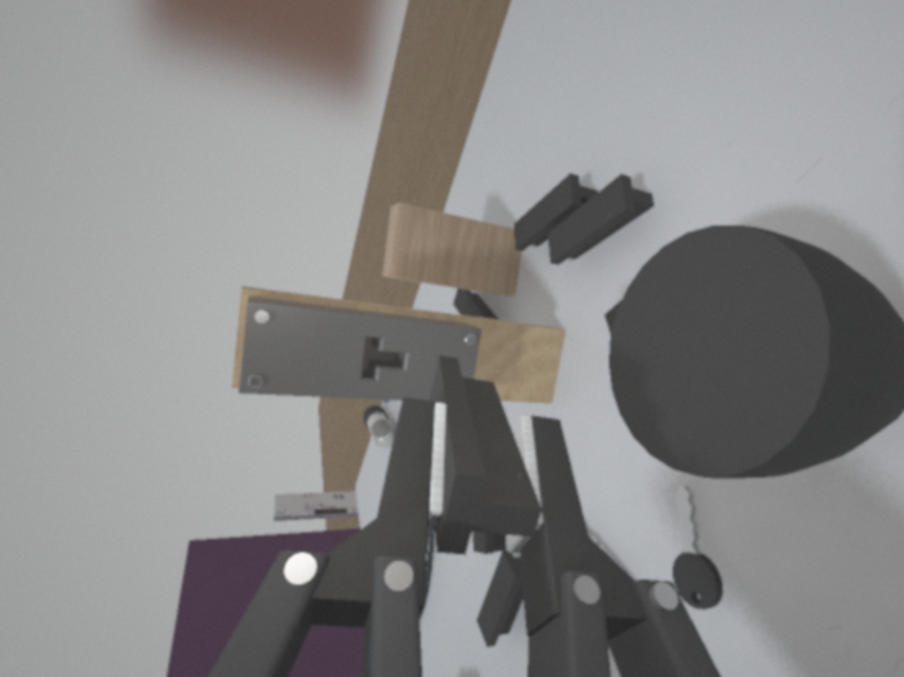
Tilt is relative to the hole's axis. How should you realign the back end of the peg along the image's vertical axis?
Tilt it up
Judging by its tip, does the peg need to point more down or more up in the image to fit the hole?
down
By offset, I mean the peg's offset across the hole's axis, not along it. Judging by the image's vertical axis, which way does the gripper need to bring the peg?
Down
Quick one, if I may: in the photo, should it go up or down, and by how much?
Down, 7.0 mm
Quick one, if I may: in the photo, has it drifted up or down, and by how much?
Up, 7.0 mm
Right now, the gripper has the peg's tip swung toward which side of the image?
Right
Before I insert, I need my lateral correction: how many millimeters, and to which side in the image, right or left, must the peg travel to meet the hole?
5.0 mm, left
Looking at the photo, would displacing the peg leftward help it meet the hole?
Yes
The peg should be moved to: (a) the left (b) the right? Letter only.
a
